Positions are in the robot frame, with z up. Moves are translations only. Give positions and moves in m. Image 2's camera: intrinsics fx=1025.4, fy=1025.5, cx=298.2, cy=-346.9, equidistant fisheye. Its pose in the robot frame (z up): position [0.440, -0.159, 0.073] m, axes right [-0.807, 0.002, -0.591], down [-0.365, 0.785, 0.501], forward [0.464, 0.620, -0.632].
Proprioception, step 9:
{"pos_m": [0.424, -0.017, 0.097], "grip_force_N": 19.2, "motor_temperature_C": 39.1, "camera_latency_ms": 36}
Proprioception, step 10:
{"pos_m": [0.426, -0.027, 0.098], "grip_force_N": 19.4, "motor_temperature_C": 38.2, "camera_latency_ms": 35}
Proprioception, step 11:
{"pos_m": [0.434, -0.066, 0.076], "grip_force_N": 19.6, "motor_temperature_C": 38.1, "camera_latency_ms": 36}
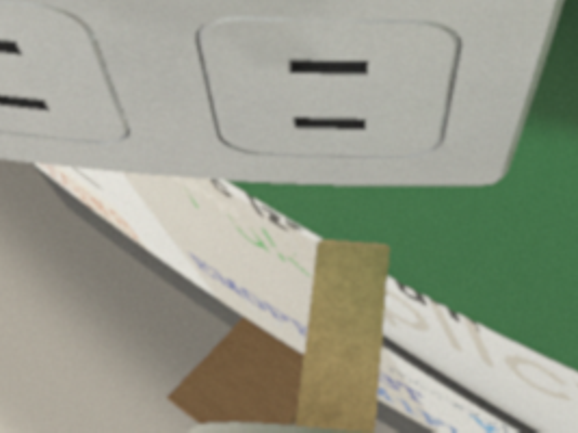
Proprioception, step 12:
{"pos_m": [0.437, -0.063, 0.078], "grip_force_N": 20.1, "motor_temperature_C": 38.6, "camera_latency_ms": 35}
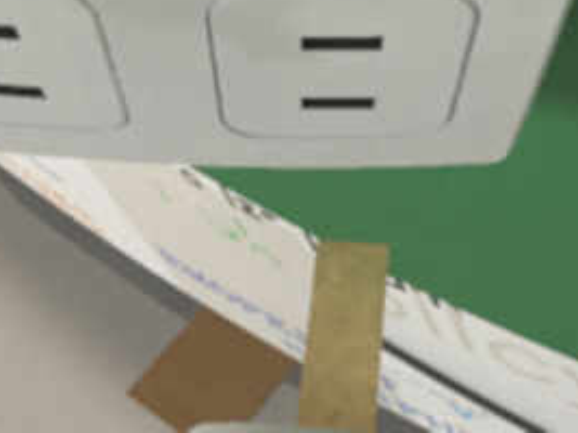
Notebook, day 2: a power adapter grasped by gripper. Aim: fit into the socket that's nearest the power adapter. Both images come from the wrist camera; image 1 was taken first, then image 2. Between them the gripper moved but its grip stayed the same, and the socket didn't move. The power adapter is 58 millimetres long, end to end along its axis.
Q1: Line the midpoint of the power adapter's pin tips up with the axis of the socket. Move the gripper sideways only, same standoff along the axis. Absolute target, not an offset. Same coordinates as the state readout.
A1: [0.438, -0.068, 0.078]
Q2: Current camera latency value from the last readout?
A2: 35 ms
